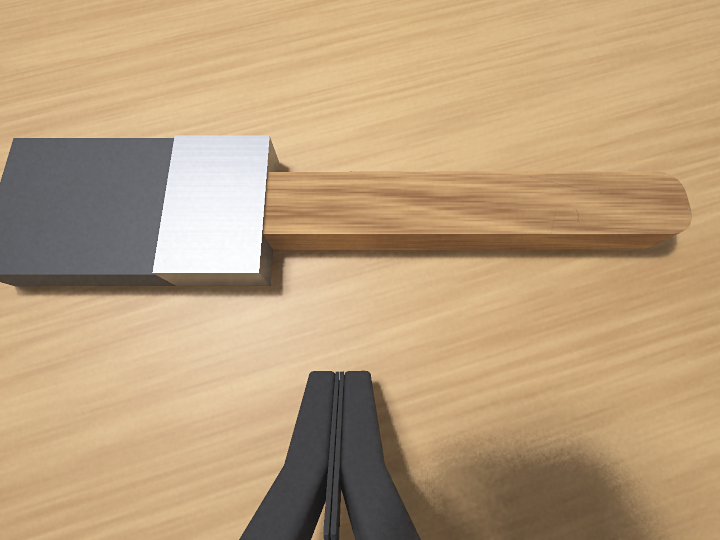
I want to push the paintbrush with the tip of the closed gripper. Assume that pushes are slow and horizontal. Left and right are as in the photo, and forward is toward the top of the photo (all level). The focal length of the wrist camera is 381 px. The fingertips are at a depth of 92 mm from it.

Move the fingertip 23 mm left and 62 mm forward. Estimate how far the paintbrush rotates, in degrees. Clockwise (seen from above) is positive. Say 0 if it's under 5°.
0
